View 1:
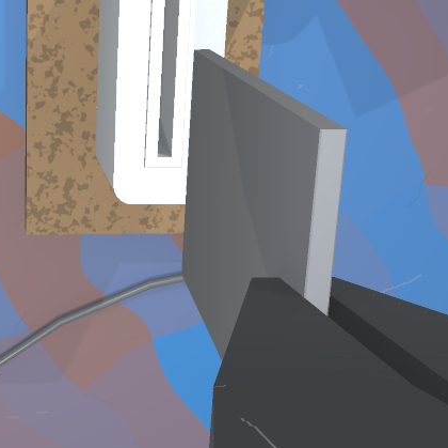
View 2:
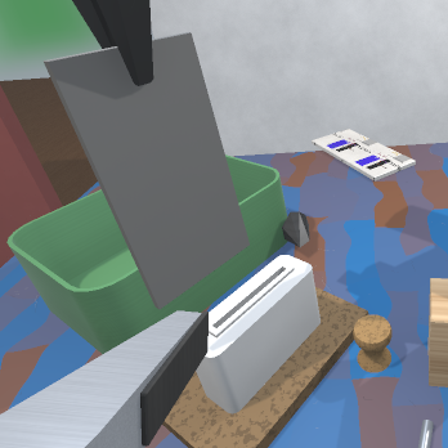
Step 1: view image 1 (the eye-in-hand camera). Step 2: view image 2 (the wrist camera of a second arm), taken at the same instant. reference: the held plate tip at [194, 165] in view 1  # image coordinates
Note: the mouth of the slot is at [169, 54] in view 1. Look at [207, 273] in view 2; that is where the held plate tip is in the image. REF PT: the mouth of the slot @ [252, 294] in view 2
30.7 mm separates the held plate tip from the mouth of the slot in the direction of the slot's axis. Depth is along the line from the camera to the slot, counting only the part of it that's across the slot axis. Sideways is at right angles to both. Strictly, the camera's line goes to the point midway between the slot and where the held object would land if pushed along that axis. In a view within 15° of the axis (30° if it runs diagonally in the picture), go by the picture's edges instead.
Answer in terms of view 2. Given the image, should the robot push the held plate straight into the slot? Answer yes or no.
No. Tilt the held plate's tail end 2° toward the camera, pivoting on its tip. Move the held plate 16.7 mm right and 11.1 mm away from the camera. Then guide it straight in.
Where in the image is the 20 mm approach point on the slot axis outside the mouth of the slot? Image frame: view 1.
[185, 64]
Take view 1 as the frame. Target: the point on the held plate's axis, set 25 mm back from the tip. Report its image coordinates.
[214, 192]
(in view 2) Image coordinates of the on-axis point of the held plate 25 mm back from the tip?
[190, 226]
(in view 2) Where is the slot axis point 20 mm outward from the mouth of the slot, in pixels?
[244, 265]
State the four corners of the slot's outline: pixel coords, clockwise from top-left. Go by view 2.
[211, 325], [282, 266], [286, 268], [216, 328]
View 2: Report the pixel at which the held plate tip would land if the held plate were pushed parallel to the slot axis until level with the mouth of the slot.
[223, 321]
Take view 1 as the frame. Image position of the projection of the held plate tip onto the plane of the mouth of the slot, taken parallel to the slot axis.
[170, 138]
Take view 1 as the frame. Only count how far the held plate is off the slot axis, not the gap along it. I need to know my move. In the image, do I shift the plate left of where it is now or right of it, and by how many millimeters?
Left of it, 1.4 mm
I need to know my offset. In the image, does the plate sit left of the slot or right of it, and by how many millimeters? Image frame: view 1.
Right of it, 1.4 mm
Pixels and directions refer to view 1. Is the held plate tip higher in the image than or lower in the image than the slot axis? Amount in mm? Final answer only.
19.9 mm lower
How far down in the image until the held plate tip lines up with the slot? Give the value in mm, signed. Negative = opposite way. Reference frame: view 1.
-19.9
